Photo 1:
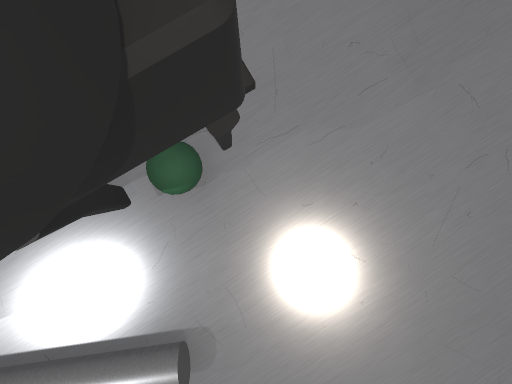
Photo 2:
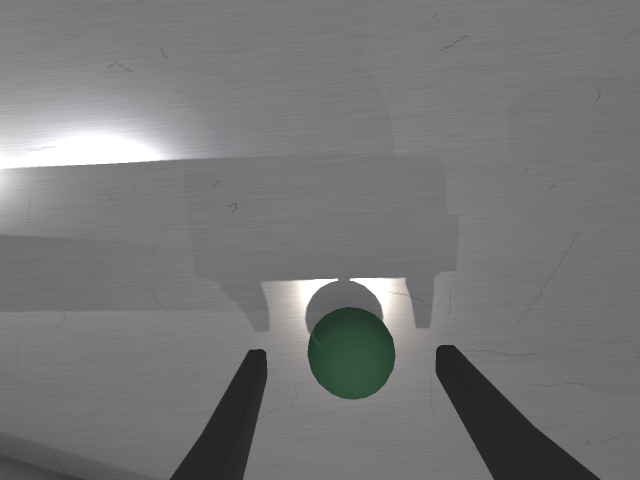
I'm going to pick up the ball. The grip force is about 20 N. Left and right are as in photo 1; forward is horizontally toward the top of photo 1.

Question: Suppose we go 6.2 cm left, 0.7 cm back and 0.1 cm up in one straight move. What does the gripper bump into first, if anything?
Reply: The ball
